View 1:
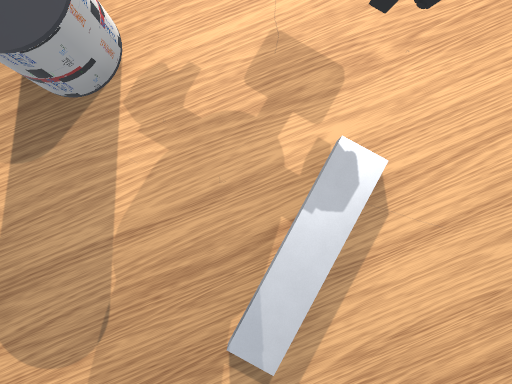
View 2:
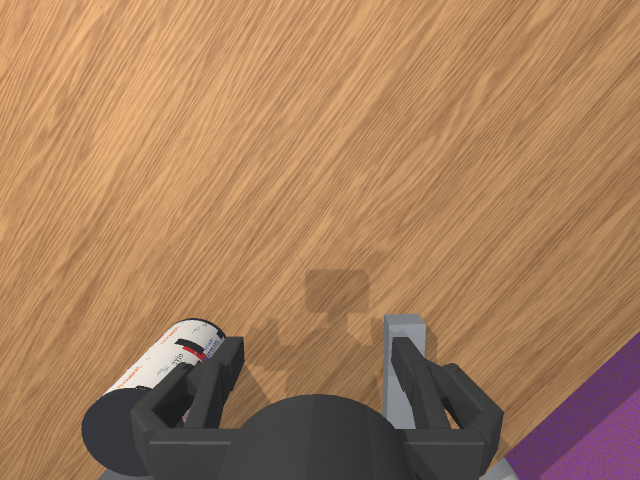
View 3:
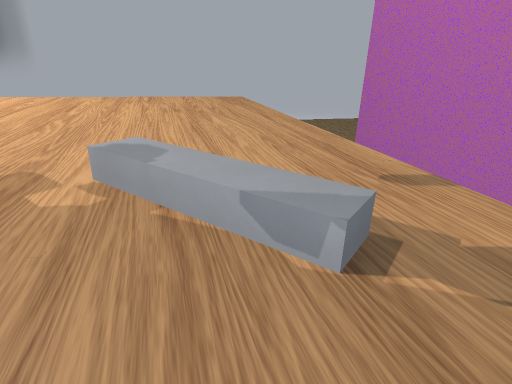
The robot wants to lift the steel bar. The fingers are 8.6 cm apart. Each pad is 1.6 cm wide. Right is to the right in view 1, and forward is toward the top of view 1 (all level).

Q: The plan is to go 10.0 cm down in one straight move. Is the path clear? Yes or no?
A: Yes
